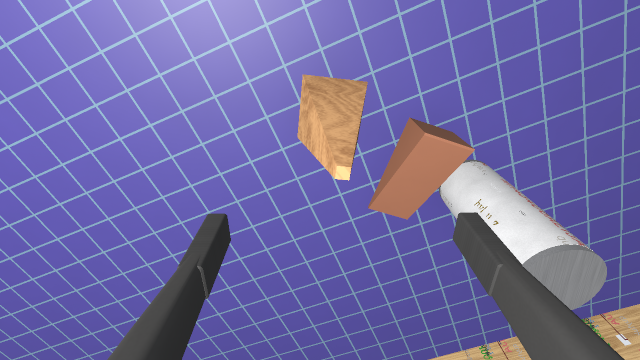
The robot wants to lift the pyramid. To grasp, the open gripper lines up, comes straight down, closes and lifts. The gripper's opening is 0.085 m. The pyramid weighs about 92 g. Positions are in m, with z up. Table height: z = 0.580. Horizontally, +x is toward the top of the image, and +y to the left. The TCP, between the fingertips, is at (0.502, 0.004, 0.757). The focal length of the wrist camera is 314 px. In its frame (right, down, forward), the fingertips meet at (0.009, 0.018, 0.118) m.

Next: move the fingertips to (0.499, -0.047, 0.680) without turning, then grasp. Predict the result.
A finger hits the pyramid on the way in.

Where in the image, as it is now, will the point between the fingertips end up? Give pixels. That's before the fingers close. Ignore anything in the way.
(417, 156)

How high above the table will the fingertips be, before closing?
0.100 m

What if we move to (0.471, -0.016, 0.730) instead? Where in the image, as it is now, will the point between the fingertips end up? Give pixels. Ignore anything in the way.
(377, 248)

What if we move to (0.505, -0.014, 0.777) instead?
(406, 256)

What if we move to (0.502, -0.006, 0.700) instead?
(354, 166)

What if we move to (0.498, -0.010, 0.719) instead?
(365, 189)

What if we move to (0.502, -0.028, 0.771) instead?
(443, 251)

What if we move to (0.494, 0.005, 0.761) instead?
(342, 252)

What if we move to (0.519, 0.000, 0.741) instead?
(352, 168)
